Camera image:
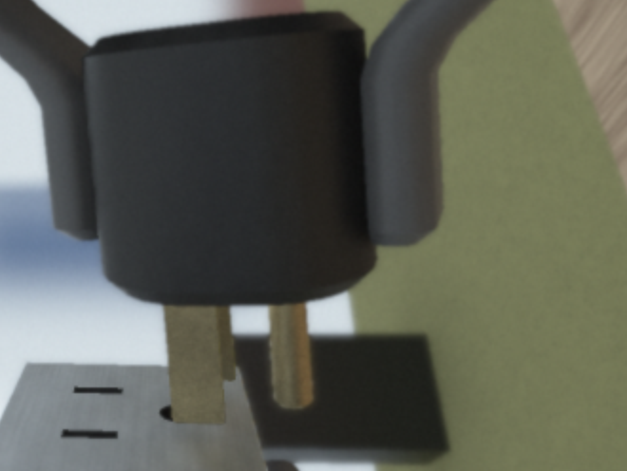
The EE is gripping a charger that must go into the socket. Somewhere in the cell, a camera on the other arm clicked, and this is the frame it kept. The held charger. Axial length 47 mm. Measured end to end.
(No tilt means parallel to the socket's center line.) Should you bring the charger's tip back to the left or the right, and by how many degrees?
The left, 5.1°
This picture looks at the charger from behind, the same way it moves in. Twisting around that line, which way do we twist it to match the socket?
Counterclockwise.
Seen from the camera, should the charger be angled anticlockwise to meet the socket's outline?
Yes
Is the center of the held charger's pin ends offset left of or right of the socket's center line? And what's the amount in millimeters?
14.4 mm right
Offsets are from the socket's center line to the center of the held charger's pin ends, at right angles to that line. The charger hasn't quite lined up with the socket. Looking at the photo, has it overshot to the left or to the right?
It has overshot to the right.
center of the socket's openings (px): (133,411)
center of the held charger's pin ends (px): (246,400)
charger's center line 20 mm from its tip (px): (234,248)
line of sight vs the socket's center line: 64.9 deg
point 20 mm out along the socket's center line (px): (133,260)
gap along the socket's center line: 1.6 mm
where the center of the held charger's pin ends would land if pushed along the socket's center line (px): (246,412)
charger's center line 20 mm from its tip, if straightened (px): (249,248)
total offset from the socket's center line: 14.4 mm
